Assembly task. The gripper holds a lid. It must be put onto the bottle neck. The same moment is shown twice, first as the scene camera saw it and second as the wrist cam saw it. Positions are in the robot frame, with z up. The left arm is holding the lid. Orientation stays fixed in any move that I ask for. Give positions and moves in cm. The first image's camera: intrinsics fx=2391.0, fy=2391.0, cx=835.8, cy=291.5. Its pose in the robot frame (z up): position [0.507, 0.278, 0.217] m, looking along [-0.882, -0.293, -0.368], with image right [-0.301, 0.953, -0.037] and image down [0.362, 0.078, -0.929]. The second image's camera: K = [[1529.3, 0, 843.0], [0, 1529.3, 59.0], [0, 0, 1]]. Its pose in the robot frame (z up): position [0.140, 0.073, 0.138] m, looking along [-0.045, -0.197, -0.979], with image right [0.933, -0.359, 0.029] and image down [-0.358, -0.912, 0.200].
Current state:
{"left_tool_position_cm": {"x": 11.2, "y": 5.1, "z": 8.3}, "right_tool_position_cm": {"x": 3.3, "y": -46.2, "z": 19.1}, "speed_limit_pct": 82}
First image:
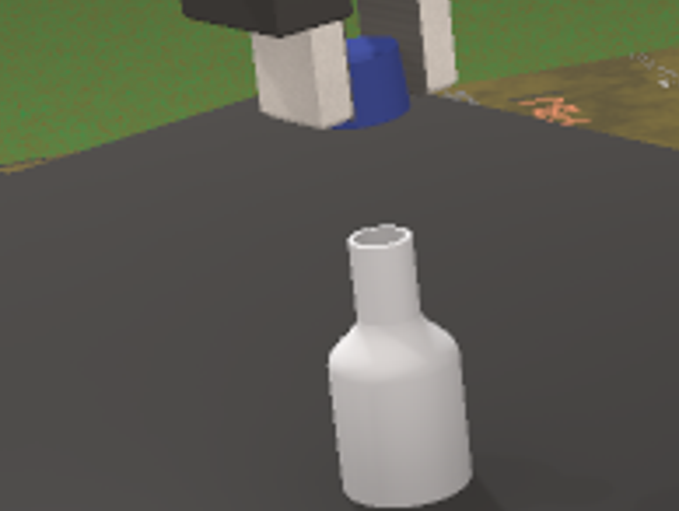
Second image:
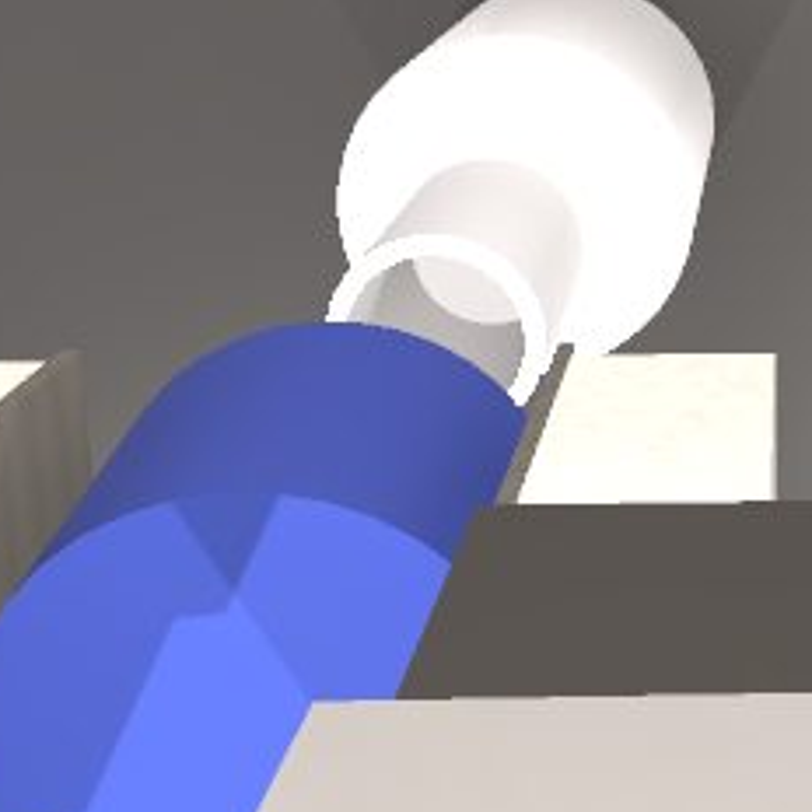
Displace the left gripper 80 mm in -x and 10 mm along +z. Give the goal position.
{"x": 3.2, "y": 5.1, "z": 9.3}

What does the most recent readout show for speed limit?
82%
